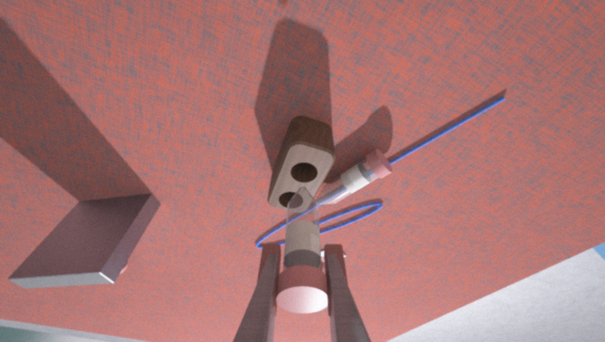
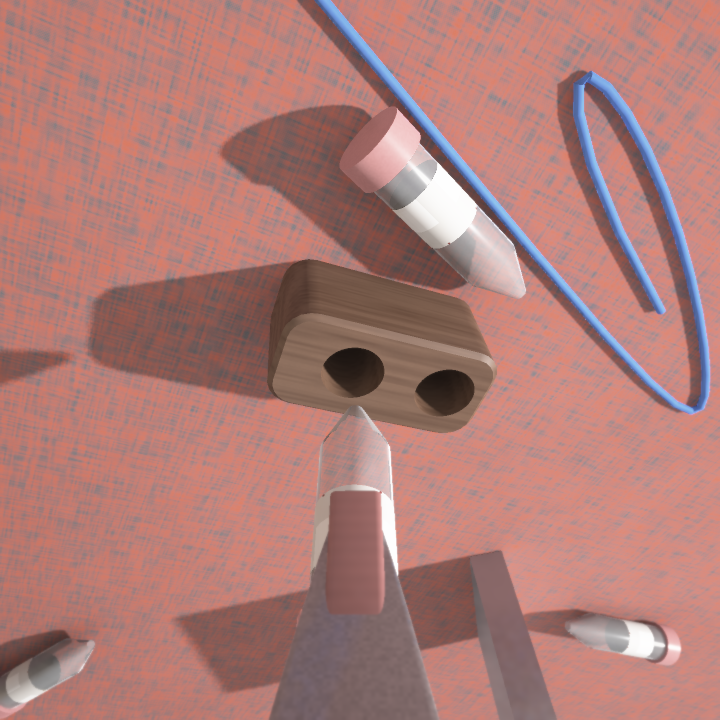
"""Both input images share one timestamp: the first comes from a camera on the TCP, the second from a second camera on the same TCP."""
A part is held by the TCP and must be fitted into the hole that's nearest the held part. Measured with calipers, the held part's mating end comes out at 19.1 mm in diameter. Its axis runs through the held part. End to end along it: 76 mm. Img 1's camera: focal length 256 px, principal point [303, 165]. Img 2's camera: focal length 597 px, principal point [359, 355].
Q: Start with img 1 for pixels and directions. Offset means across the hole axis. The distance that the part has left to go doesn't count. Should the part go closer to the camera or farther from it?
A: Farther

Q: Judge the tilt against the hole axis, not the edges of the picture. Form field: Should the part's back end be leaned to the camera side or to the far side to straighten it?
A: The back end should be leaned 5.2° to the far side.

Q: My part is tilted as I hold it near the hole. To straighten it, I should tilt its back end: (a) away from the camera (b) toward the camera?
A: a

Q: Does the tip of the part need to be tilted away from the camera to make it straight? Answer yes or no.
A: no
